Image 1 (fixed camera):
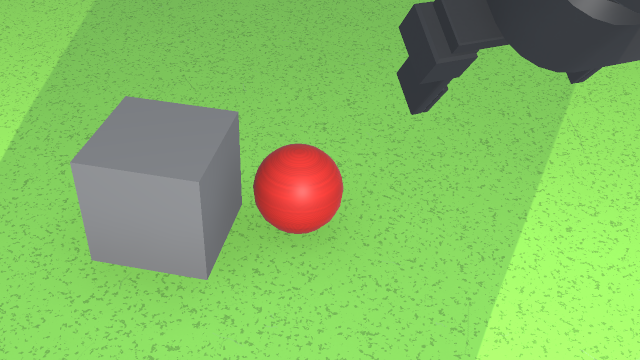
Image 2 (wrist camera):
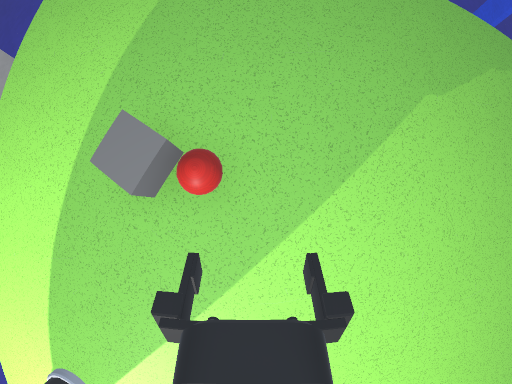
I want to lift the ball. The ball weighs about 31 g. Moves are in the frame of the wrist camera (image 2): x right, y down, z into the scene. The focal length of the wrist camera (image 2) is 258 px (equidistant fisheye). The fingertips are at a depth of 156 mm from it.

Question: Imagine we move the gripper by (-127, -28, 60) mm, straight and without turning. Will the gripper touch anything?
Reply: No.

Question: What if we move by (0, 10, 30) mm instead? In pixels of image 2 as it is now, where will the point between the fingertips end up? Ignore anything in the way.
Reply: (253, 265)

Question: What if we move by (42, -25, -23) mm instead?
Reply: (330, 228)

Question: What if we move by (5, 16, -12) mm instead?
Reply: (260, 294)

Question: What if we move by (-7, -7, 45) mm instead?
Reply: (244, 238)
